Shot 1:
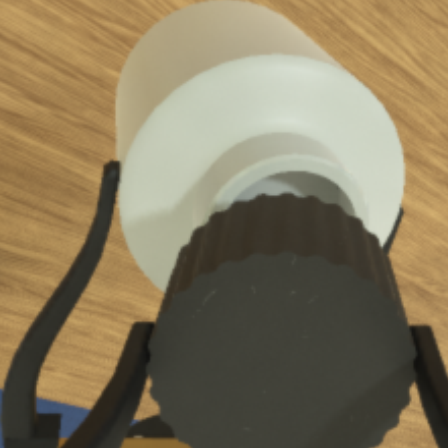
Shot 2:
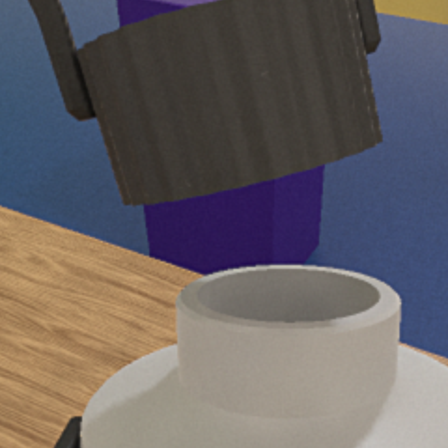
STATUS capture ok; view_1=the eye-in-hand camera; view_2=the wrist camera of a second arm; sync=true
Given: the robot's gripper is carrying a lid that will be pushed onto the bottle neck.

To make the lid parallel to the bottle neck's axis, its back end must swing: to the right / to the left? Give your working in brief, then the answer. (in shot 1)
Leading end at [283, 297]
20 mm back along its center line: [282, 349]
If it were straight, that would be at [305, 352]
The difference has a component of 19.9 px to the left
At about 4.97 px/mm, that's 19.9 / 4.97 = 4.0 mm
Its back end leans asin(4.0 / 20) = 12° that way, so its leading end points to the right
=> Right
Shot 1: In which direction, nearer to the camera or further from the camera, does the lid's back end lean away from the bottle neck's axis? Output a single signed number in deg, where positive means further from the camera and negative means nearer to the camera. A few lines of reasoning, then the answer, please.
Leading end at [283, 297]
20 mm back along its center line: [282, 349]
If it were straight, that would be at [305, 352]
The difference has a component of 10.6 px nearer to the camera
At about 3.88 px/mm, that's 10.6 / 3.88 = 2.7 mm
Its back end leans asin(2.7 / 20) = 8° that way, so its leading end points further from the camera
=> -8
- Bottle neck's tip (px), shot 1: [288, 237]
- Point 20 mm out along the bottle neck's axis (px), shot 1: [308, 278]
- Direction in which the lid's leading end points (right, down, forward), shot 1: [-0.02, -0.33, 0.94]
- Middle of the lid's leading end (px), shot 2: [253, 169]
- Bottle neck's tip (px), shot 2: [288, 291]
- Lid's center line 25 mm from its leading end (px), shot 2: [220, 39]
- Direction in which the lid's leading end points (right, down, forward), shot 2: [0.23, 0.94, 0.24]
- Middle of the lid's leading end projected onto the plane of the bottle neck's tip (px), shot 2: [254, 294]
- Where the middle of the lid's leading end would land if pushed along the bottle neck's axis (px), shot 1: [260, 242]
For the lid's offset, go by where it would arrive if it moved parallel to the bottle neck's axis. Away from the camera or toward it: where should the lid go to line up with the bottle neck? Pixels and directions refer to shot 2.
Away from it
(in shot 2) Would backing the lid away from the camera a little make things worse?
No
